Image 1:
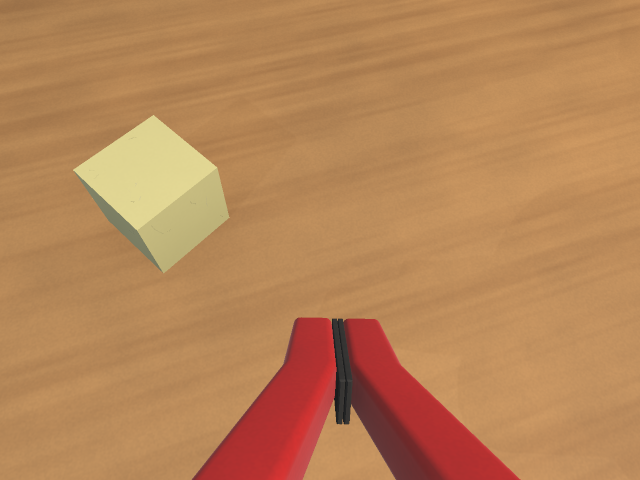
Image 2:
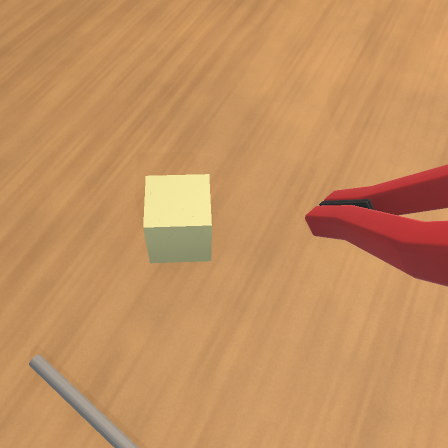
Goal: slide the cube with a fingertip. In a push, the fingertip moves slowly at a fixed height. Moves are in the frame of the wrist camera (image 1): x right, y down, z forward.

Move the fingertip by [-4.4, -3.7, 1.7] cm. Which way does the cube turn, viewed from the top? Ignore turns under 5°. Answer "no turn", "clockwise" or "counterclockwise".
counterclockwise

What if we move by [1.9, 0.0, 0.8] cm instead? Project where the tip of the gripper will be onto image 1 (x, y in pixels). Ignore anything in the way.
[401, 331]

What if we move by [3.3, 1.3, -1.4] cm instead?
[480, 404]
